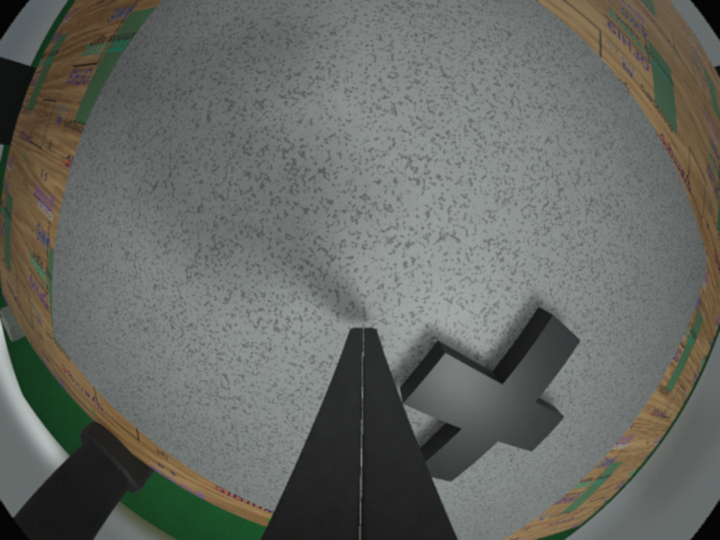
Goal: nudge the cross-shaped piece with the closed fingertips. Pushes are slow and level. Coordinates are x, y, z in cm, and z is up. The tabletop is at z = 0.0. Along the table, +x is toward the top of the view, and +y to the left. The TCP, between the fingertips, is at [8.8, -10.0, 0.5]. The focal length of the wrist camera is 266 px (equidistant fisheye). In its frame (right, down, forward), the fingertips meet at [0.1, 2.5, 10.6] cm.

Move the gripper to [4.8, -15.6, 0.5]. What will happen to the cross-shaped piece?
It slides along with almost no turn.
